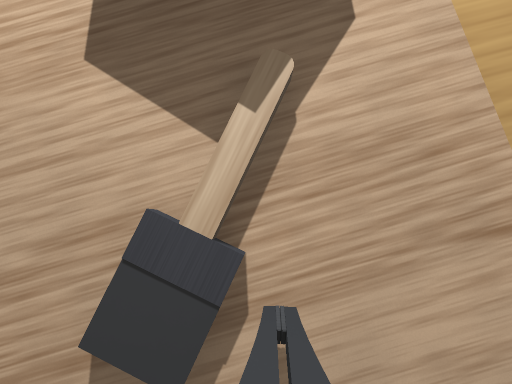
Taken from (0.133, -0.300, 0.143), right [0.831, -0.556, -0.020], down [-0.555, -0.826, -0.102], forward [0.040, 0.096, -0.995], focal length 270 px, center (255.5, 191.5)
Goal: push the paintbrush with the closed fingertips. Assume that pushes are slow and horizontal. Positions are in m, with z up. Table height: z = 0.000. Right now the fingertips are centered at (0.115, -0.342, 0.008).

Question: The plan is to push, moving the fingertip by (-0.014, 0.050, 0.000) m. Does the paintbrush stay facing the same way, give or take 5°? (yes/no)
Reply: yes
